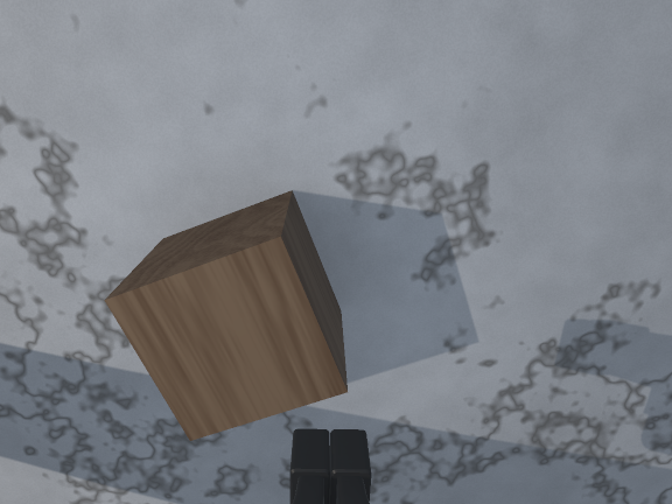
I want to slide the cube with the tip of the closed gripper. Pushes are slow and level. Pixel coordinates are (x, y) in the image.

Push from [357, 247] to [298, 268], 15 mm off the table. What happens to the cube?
It slides along with almost no turn.
